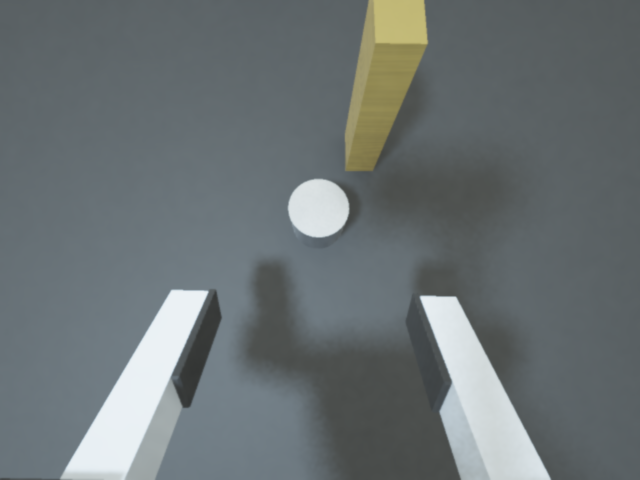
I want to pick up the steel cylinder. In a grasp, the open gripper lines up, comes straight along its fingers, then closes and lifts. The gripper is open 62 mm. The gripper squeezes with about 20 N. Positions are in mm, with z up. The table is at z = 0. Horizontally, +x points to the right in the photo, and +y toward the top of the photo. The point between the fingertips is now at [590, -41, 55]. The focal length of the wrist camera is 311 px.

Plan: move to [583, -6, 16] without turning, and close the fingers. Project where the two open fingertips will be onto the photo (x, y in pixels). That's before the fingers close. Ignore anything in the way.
[232, 227] and [364, 231]

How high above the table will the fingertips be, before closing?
16 mm

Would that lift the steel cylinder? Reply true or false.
true
